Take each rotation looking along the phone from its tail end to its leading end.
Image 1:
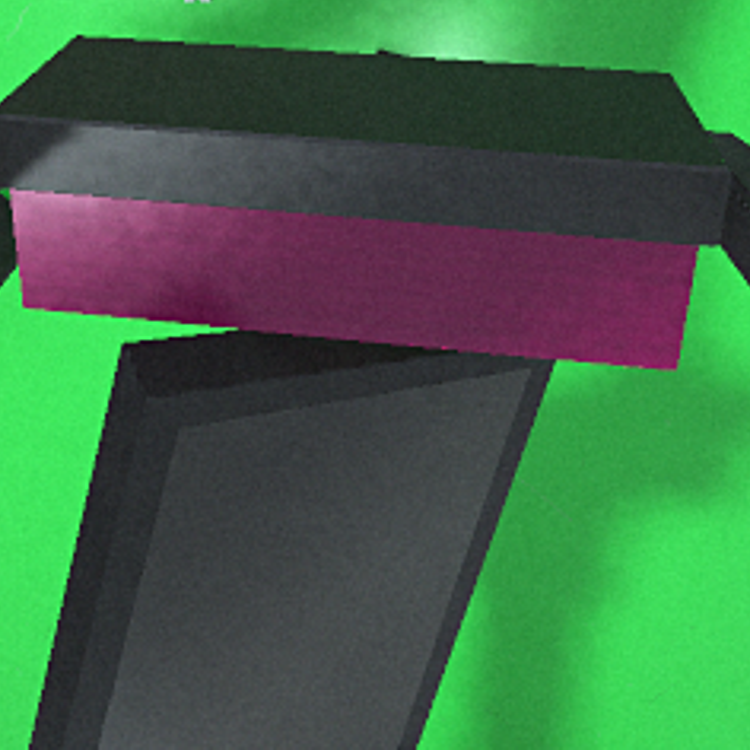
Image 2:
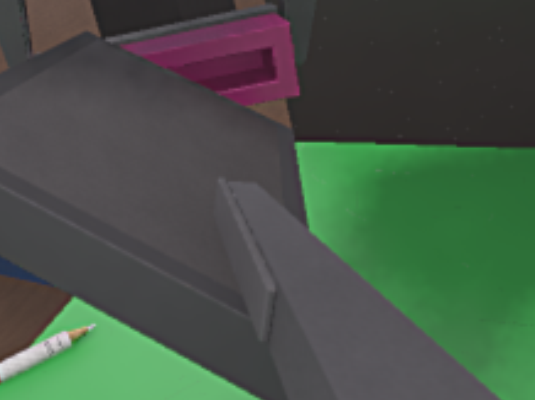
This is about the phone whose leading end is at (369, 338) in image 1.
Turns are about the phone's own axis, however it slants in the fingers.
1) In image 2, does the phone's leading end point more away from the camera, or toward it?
Away
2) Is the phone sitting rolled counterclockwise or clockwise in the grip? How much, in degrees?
Clockwise, 21 degrees
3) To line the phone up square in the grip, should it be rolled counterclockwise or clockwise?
Counterclockwise
